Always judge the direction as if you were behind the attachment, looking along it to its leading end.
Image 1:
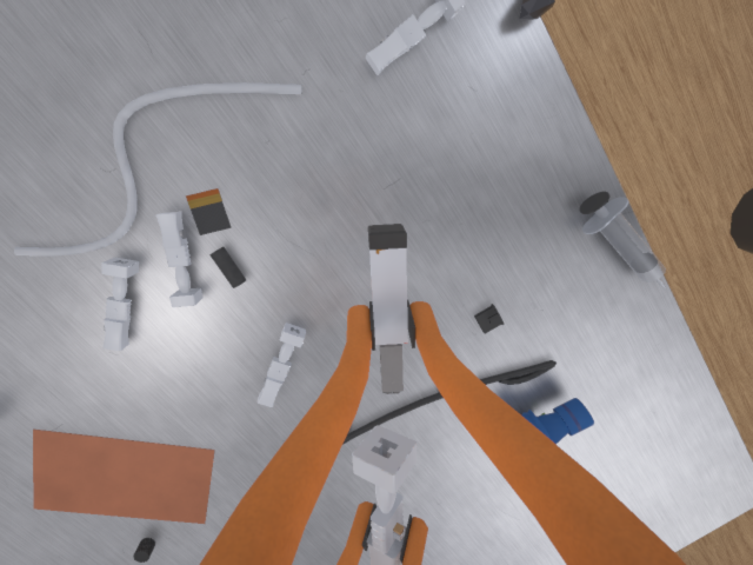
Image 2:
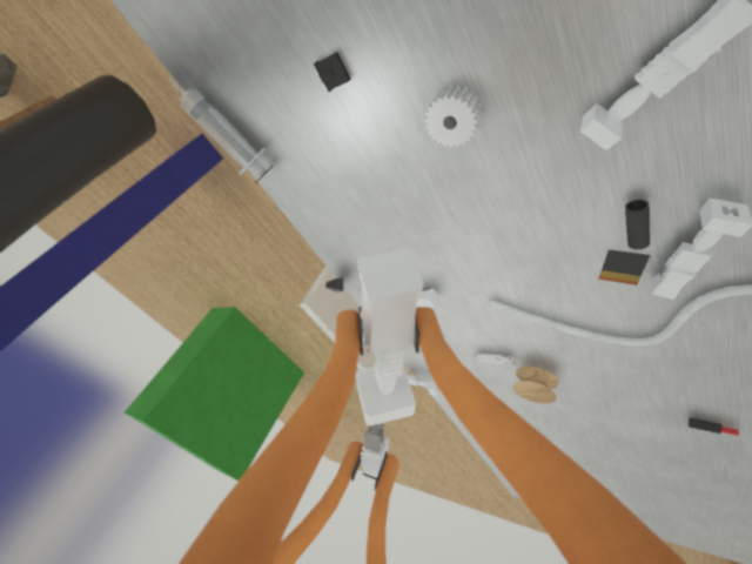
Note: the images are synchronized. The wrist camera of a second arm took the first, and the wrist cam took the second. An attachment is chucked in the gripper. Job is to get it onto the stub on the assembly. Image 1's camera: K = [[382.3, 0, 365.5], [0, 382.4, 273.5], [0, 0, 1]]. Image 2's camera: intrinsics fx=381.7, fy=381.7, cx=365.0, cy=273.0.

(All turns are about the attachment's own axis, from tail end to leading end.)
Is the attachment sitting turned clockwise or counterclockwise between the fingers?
counterclockwise
